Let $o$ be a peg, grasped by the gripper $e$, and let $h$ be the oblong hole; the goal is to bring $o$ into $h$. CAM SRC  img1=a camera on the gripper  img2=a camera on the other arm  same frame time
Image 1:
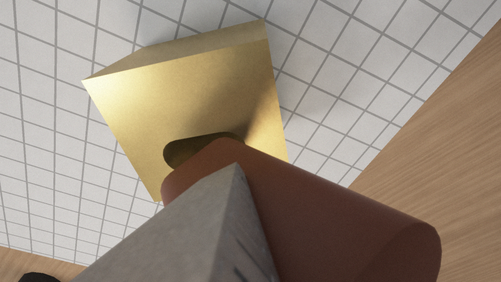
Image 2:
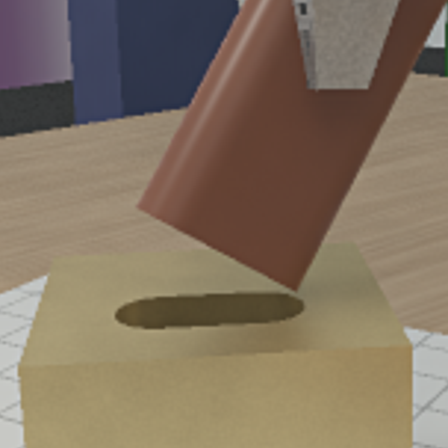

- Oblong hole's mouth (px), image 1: [204, 153]
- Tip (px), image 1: [204, 173]
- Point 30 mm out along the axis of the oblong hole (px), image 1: [189, 202]
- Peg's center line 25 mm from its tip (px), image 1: [224, 194]
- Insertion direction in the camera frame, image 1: [0.02, -0.54, 0.84]
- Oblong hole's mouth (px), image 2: [210, 309]
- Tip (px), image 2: [217, 250]
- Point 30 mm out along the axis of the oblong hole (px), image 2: [204, 166]
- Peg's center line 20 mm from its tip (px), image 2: [263, 163]
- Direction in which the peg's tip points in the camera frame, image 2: [-0.46, 0.88, -0.06]
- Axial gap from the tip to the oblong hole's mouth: 12.8 mm
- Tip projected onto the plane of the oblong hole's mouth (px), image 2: [220, 311]
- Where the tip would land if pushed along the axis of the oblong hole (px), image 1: [209, 154]
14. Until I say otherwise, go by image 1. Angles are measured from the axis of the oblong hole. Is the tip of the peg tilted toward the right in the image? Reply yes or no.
no
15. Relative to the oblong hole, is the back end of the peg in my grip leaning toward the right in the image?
Yes
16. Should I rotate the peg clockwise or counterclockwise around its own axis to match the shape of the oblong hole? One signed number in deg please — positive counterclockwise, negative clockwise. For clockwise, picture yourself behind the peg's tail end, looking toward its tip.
-16
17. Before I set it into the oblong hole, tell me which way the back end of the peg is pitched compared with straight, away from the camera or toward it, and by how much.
Toward the camera by 29°
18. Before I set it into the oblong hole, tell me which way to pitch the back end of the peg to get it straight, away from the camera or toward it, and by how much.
Away from the camera by 29°
